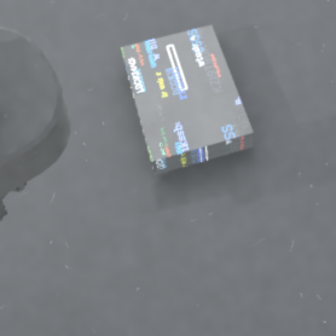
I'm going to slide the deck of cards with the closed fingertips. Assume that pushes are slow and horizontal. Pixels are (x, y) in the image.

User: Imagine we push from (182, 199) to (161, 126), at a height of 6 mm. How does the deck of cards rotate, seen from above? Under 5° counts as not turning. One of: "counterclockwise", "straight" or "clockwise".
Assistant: clockwise
